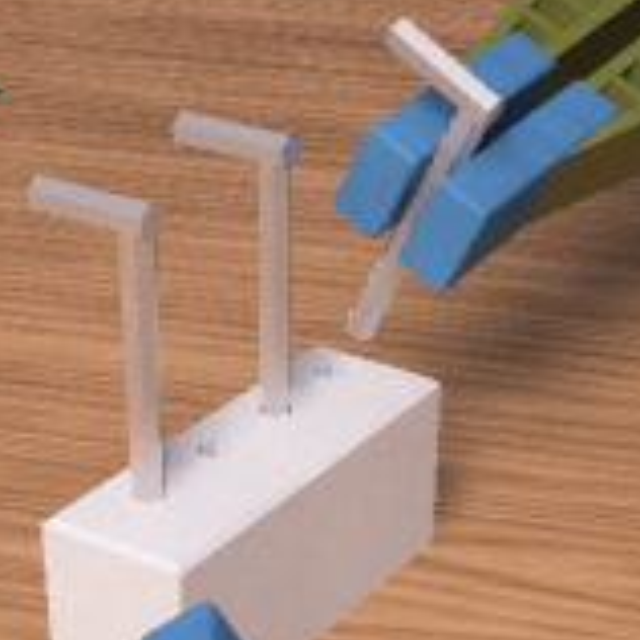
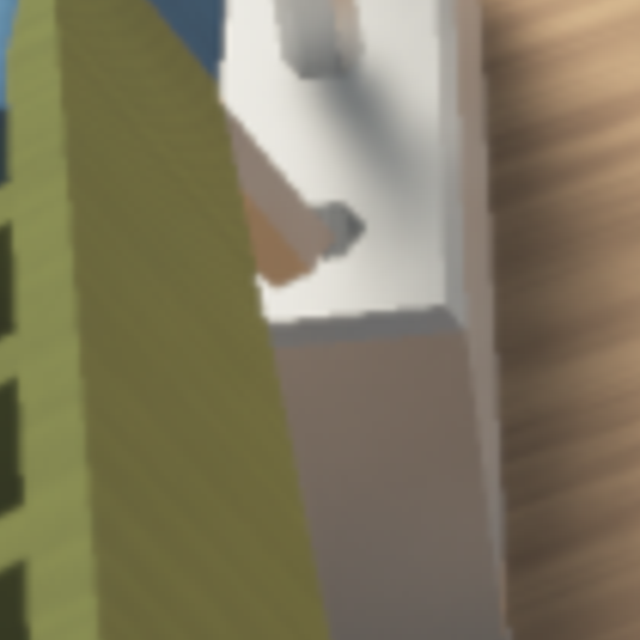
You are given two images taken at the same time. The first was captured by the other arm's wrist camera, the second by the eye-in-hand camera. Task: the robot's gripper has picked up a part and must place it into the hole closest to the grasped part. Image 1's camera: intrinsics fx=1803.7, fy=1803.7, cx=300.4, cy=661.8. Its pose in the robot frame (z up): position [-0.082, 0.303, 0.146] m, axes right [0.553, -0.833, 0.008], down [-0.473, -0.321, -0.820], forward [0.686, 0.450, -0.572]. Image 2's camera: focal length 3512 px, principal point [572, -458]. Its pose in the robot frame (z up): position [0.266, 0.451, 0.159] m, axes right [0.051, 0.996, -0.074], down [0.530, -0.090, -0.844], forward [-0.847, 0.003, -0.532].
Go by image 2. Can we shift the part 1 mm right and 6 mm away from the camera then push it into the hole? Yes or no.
No. Swing the part's top 26° right and 8° toward the camera, pivoting on its bottom. Twist it 3° counterclockwise, as seen from its top. Then make that move, and guide it straight in.
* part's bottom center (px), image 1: [358, 330]
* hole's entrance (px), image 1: [331, 371]
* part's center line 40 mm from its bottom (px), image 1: [469, 123]
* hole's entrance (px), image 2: [319, 232]
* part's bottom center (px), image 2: [299, 258]
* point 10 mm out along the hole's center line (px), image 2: [298, 90]
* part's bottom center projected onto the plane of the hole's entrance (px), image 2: [309, 318]
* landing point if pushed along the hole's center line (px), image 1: [357, 356]
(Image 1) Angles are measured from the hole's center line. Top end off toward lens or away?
toward
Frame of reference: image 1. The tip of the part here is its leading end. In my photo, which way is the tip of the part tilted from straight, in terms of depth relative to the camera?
Away from the camera
